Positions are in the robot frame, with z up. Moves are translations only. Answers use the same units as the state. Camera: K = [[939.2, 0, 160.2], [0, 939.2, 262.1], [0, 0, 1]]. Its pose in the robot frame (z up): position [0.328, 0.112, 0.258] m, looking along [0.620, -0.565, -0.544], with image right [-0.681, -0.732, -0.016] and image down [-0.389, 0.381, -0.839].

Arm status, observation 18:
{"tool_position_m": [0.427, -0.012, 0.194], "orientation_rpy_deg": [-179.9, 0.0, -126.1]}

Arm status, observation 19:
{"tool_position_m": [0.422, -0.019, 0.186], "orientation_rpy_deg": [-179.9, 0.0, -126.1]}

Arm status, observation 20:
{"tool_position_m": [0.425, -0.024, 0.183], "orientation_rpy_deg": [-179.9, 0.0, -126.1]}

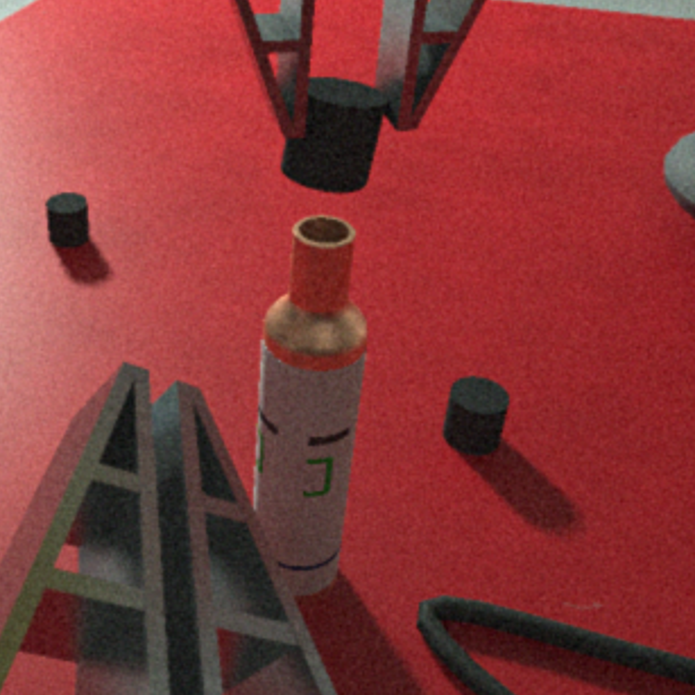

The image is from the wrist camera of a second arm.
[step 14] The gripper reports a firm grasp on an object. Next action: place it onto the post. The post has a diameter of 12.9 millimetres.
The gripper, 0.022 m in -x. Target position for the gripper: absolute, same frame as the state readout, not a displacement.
[0.403, -0.024, 0.183]
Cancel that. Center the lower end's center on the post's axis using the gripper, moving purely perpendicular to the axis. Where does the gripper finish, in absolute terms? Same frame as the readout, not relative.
[0.426, -0.027, 0.183]
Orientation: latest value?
[-179.9, 0.0, -126.1]
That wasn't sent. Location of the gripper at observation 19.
[0.422, -0.019, 0.186]
